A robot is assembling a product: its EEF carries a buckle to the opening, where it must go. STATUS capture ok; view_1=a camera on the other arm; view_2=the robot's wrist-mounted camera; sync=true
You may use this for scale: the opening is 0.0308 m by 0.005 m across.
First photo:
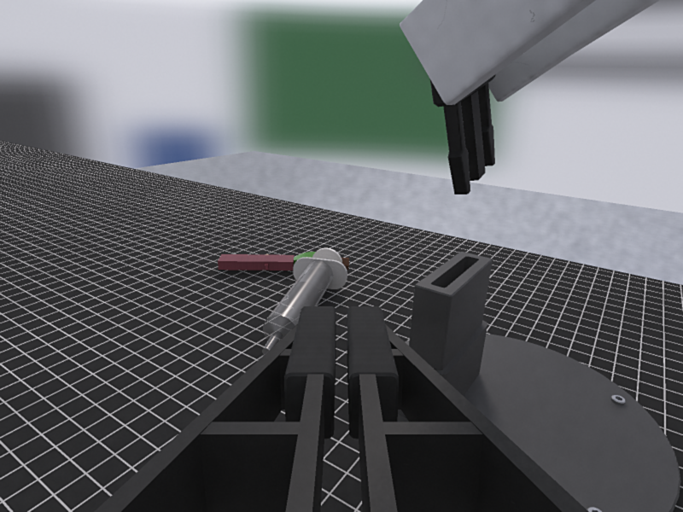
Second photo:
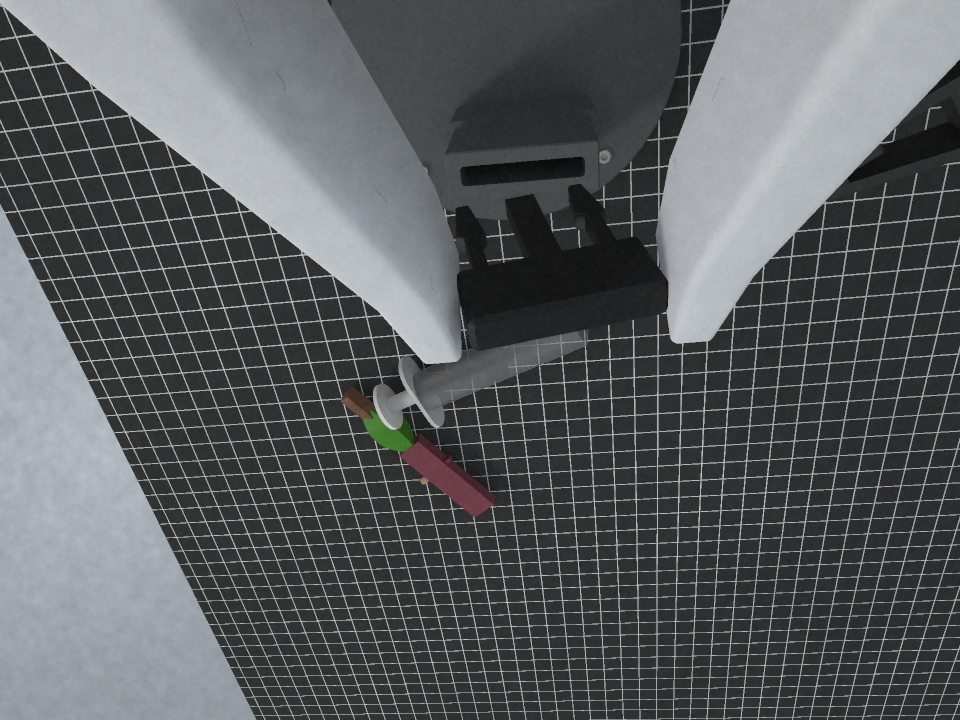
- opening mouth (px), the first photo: (456,270)
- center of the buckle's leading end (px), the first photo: (476,177)
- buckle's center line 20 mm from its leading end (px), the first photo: (469,110)
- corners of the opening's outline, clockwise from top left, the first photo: (429,284), (466,255), (479,259), (444,288)
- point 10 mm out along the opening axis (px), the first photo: (460,242)
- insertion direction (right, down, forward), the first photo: [-0.03, 0.93, 0.36]
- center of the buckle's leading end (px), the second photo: (519,204)
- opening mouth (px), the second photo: (522,171)
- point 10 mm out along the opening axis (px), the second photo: (521,183)
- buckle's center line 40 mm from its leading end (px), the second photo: (570,315)
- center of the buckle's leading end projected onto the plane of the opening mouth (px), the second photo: (521,163)
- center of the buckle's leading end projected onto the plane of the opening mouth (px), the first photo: (462,272)
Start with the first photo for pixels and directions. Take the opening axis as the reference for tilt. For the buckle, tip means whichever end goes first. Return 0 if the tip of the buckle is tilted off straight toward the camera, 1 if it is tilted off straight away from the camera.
1
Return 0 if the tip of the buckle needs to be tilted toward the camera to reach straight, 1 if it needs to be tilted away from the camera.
0
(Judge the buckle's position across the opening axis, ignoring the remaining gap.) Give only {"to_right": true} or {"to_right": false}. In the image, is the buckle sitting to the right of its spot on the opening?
{"to_right": true}
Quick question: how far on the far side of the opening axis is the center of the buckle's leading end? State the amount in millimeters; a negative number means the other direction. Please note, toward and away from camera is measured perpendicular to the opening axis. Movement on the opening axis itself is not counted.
-0.6
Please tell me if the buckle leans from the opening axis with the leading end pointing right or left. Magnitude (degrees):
right, 13°
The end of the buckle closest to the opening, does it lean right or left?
It leans right.
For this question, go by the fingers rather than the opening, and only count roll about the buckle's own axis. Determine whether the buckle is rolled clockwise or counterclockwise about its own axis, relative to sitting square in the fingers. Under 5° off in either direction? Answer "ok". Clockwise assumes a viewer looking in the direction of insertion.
ok
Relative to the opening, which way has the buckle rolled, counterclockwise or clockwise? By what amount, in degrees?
counterclockwise, 2°
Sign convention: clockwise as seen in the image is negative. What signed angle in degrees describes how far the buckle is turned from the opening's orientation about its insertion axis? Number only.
2
